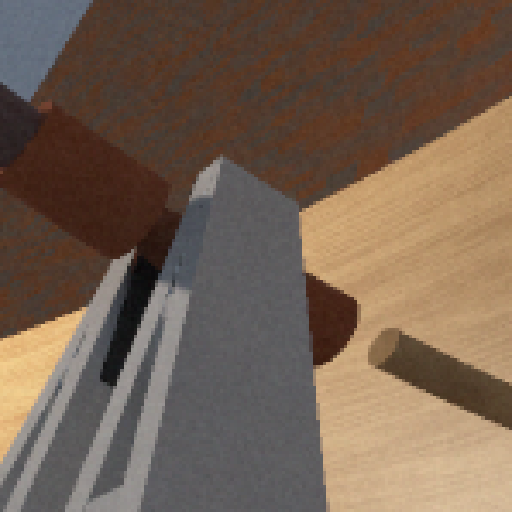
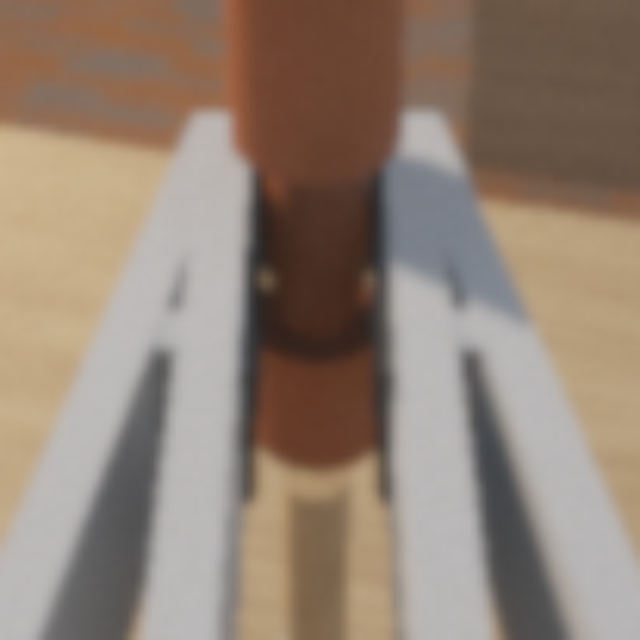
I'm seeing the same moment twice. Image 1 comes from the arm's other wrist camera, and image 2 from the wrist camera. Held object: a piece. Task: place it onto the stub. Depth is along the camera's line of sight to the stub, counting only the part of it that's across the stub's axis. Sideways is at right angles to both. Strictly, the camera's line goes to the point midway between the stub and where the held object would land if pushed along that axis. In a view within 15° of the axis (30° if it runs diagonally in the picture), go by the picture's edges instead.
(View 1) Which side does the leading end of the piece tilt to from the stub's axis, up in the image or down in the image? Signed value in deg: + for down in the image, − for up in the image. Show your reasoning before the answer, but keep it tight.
Leading end at (331, 333)
30 mm back along its center line: (106, 199)
If it were straight, that would be at (107, 199)
The difference has a component of 1.2 px down in the image
At about 8.78 px/mm, that's 1.2 / 8.78 = 0.1 mm
Its back end leans asin(0.1 / 30) = 0° that way
Final answer: 0
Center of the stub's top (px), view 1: (382, 346)
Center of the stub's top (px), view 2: (316, 474)
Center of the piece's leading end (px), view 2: (317, 427)
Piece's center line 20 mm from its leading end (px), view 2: (316, 210)
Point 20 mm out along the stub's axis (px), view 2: (315, 274)
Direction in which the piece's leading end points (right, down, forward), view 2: [0.00, 0.85, 0.53]
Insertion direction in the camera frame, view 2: [0.00, 0.85, 0.53]
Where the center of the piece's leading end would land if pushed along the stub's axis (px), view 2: (317, 494)
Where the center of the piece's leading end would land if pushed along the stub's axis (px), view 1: (382, 359)
